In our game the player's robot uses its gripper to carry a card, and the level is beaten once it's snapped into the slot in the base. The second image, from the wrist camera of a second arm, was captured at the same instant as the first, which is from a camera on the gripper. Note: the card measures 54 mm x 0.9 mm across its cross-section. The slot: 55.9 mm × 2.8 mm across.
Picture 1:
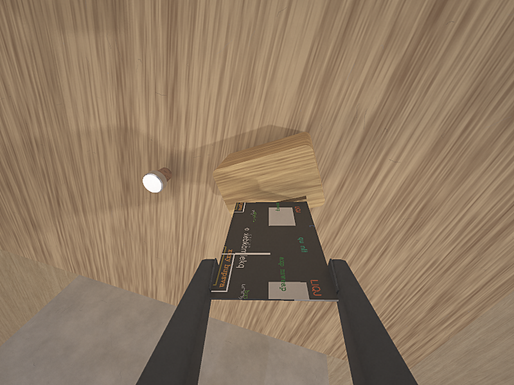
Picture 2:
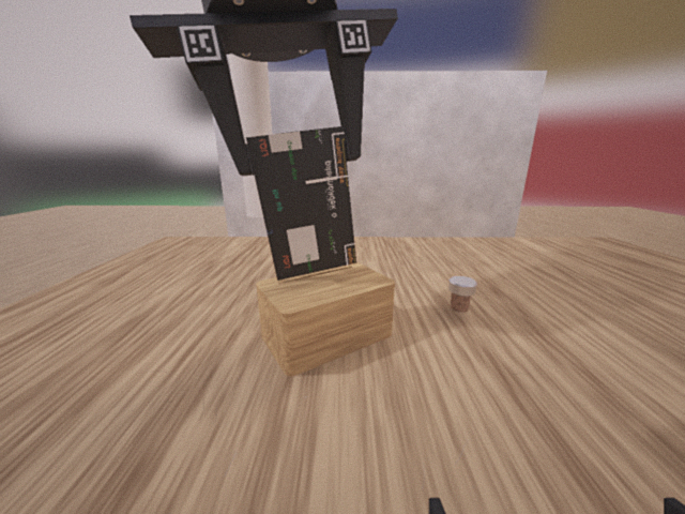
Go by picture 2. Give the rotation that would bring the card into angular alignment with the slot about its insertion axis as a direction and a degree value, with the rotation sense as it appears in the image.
anticlockwise 16 deg

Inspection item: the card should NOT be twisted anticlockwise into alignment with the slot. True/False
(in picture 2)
False

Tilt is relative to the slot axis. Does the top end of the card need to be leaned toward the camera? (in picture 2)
No

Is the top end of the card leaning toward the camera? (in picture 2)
Yes

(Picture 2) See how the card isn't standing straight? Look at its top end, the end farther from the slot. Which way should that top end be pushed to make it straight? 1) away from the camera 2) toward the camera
1

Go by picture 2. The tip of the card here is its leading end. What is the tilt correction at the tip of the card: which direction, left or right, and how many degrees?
Left, 7°

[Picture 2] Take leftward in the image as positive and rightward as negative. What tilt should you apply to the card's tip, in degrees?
7°

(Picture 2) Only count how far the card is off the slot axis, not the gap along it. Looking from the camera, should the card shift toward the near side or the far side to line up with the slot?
Far side

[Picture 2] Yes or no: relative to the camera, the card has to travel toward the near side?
No
